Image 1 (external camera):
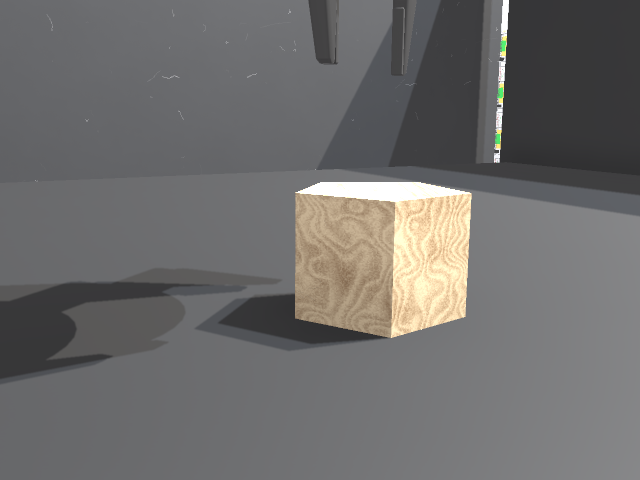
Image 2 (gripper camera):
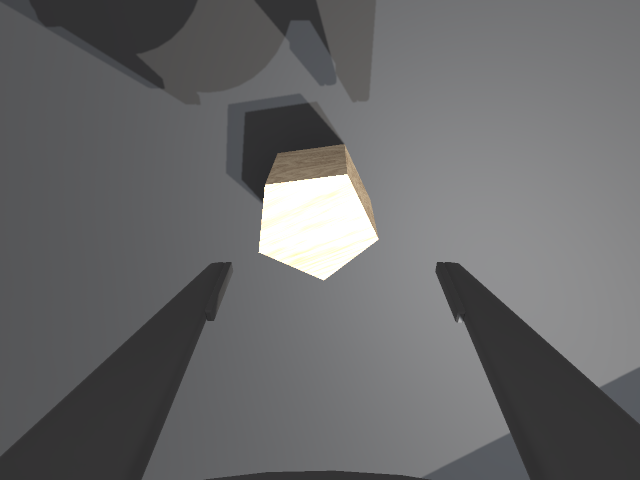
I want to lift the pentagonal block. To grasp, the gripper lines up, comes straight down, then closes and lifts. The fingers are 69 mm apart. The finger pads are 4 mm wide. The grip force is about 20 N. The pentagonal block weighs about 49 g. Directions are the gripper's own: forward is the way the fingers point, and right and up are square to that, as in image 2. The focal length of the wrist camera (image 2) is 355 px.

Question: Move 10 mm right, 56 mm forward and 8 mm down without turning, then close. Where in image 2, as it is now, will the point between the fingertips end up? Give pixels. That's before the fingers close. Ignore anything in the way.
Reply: (353, 210)

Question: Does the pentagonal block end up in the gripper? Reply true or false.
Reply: false

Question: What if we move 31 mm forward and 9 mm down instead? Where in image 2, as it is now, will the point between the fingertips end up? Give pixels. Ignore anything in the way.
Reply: (333, 240)

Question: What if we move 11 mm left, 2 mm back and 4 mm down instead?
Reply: (301, 280)
